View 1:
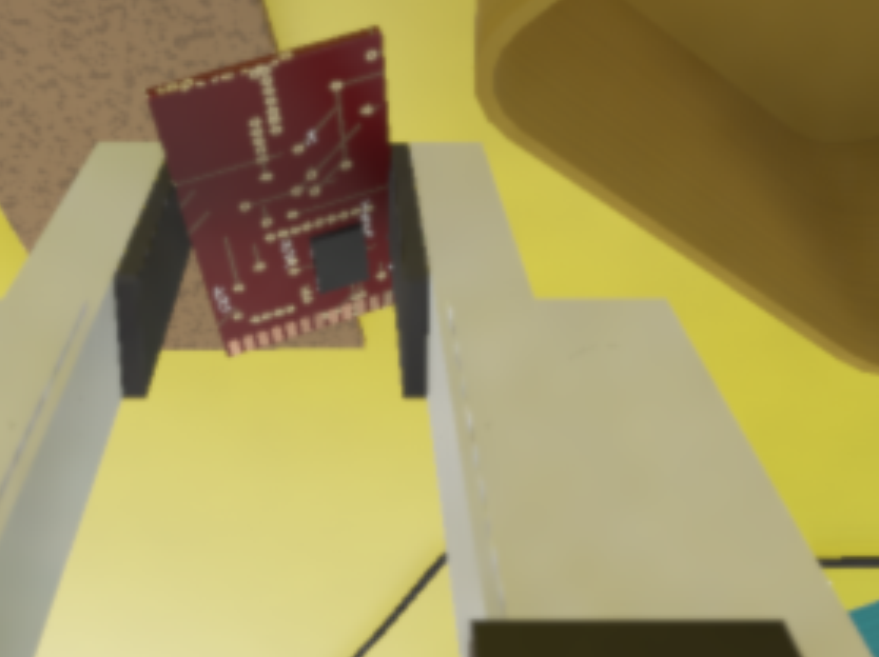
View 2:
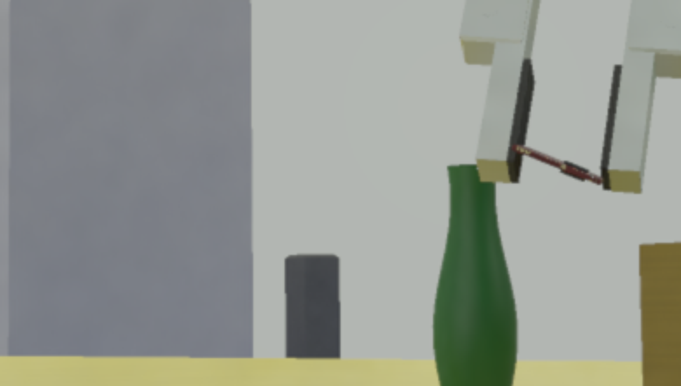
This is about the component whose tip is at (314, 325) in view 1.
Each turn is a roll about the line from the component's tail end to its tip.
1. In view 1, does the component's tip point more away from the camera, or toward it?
Away
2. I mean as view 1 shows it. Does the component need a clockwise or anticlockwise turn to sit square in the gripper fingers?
Clockwise
